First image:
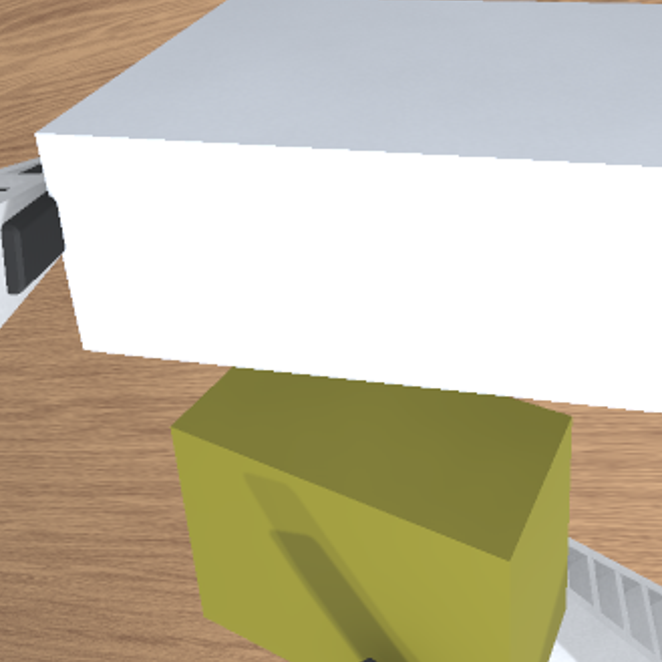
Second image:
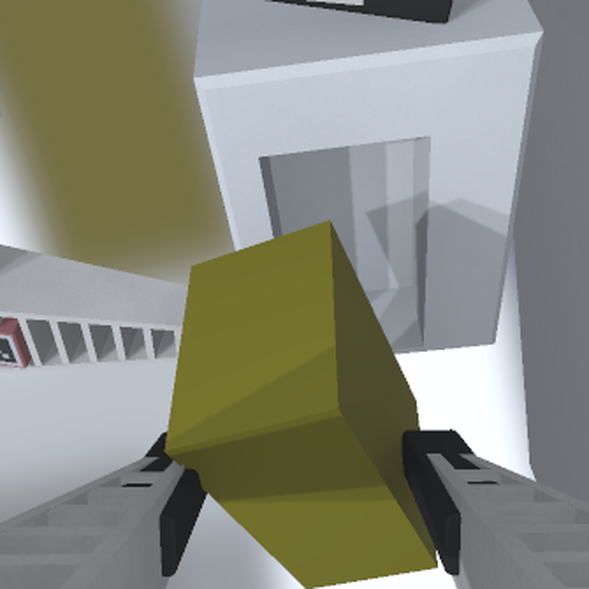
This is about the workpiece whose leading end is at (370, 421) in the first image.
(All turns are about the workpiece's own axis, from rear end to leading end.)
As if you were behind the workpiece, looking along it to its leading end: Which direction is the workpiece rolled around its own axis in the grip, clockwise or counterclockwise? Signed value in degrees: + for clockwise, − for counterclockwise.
-22
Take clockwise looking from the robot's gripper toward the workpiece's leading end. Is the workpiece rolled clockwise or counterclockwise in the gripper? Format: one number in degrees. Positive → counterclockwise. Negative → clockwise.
22
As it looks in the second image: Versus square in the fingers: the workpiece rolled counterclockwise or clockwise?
Counterclockwise
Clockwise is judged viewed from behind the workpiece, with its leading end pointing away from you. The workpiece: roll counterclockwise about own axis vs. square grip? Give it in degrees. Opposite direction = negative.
22
